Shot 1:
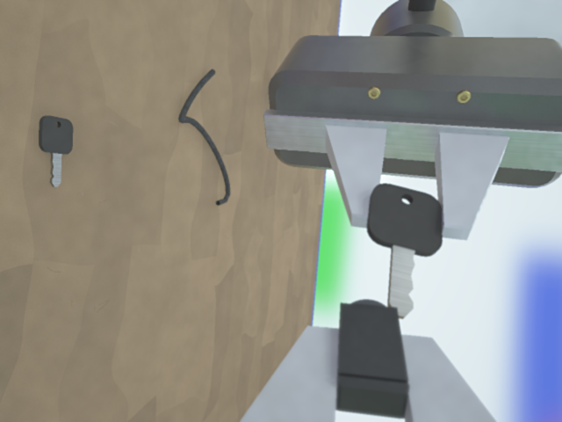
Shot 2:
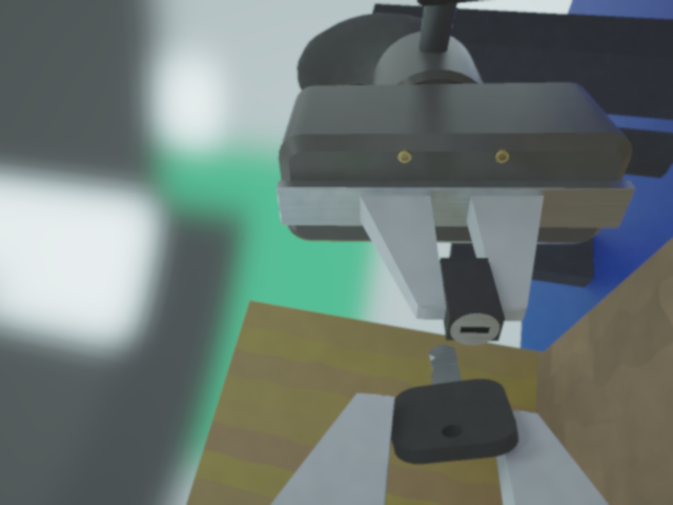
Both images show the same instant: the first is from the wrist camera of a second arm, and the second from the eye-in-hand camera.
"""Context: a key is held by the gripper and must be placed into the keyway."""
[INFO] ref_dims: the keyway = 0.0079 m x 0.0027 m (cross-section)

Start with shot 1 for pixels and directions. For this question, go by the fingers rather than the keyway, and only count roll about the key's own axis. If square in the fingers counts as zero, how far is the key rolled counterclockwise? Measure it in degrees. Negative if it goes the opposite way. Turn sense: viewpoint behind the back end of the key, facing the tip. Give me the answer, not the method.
15
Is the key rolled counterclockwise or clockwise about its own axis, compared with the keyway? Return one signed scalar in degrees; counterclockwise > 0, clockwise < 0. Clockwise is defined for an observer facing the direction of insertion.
14
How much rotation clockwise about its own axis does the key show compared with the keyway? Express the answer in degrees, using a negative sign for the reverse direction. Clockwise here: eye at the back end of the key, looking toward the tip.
-14
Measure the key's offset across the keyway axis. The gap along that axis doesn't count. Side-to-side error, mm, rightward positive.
8.7 mm
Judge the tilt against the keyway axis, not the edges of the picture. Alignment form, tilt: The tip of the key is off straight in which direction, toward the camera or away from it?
The tip is off straight by 26° away from the camera.
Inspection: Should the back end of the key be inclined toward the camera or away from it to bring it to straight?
The back end should be inclined 26° away from the camera.
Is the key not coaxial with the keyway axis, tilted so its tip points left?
Yes
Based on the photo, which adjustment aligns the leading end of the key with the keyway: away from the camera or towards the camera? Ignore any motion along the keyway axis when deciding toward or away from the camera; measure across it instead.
Towards
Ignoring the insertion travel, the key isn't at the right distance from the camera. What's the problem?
It's too far from the camera.
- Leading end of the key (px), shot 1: [400, 317]
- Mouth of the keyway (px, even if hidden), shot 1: [367, 318]
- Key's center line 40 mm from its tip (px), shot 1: [405, 203]
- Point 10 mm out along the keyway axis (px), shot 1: [365, 295]
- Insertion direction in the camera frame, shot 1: [-0.16, 0.44, -0.89]
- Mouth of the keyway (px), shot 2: [474, 329]
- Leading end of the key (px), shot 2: [441, 348]
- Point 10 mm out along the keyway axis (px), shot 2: [481, 359]
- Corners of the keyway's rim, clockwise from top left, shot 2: [460, 326], [490, 326], [488, 333], [459, 332]
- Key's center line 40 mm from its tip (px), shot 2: [453, 434]
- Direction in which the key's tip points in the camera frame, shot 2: [0.16, -0.22, 0.96]
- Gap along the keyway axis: 4.7 mm
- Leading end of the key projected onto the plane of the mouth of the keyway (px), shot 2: [439, 334]
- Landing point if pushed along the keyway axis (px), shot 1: [402, 329]
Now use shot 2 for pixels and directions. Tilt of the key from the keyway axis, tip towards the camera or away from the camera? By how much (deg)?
Away, 28°
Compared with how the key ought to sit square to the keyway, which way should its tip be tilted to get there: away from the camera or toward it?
Toward it
